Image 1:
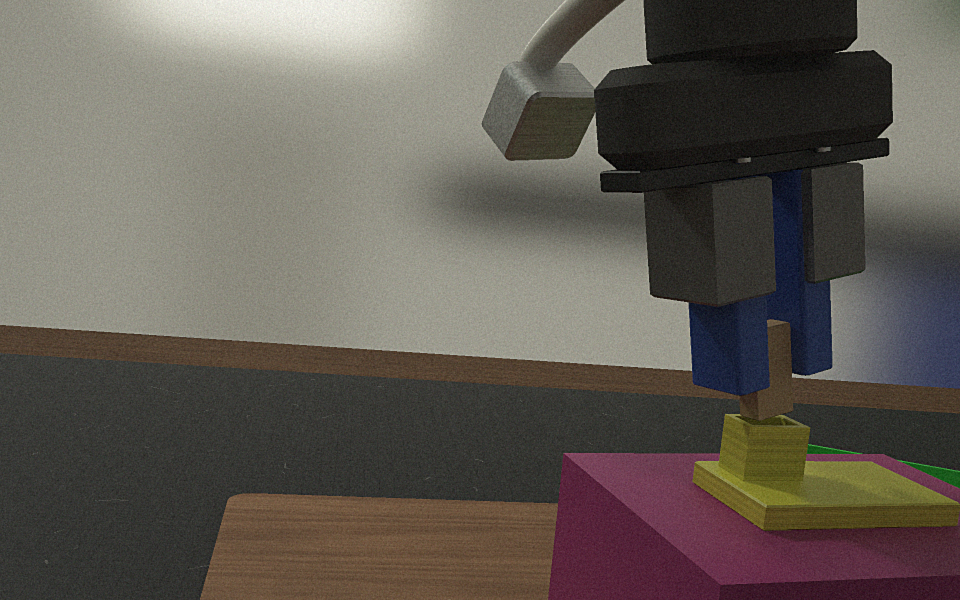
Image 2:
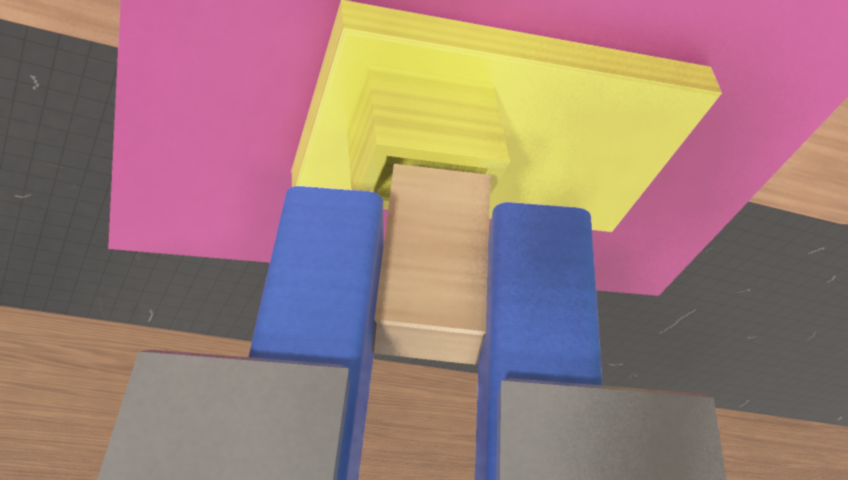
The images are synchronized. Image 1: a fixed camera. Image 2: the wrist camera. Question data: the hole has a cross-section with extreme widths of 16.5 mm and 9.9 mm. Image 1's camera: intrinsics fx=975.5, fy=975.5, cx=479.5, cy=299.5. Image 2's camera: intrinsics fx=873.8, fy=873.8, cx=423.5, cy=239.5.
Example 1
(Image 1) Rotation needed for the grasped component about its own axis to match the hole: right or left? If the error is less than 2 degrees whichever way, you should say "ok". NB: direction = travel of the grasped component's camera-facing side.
left
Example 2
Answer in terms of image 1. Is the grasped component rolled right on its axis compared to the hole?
yes
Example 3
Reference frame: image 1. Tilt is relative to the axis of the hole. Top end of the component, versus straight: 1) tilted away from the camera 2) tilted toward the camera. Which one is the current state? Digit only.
2
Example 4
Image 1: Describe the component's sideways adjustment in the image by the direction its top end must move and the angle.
Right, 9°
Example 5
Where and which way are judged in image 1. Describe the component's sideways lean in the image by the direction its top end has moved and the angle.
Left, 9°
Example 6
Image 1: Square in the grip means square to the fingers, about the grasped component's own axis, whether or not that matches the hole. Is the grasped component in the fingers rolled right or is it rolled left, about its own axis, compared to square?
left
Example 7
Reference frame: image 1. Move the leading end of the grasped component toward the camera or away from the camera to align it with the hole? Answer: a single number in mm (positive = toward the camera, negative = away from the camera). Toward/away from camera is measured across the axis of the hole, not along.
+2.0
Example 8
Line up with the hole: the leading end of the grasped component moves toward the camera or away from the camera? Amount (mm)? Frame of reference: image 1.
2.0 mm toward
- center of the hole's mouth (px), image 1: (767, 420)
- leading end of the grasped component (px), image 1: (766, 413)
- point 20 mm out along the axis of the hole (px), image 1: (775, 359)
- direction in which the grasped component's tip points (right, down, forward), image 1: [0.09, 0.98, 0.18]
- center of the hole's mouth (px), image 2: (429, 184)
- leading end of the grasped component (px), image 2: (439, 185)
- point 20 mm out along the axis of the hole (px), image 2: (445, 290)
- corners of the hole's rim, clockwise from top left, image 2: (388, 157), (489, 170), (467, 208), (371, 197)
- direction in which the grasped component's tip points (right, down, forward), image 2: [0.07, -0.77, 0.63]
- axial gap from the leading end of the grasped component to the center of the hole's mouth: 1.8 mm
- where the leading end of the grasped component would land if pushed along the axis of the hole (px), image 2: (438, 177)
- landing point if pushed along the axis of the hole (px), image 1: (766, 419)
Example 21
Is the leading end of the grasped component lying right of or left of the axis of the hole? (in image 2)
right
